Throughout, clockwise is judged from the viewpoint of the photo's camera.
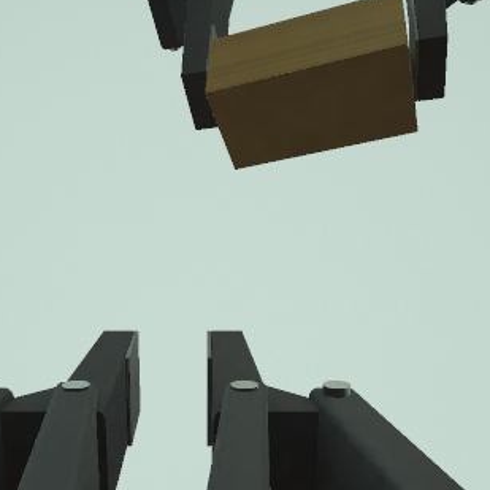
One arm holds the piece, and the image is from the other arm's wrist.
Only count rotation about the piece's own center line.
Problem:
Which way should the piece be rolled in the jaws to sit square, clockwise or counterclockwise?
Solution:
clockwise

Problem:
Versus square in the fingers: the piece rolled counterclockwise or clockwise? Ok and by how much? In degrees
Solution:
counterclockwise, 7°

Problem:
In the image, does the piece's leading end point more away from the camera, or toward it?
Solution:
toward
